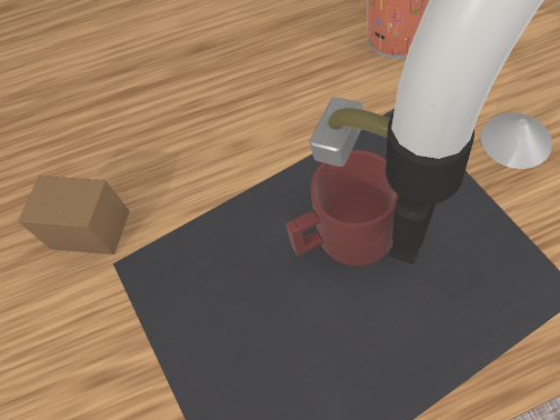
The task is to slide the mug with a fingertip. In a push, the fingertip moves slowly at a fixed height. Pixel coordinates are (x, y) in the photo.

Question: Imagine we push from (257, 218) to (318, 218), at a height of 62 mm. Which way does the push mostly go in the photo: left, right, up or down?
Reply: right

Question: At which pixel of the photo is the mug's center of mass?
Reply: (350, 215)

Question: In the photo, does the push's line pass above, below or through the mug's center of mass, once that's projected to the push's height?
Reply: Below it

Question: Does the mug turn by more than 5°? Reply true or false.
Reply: true
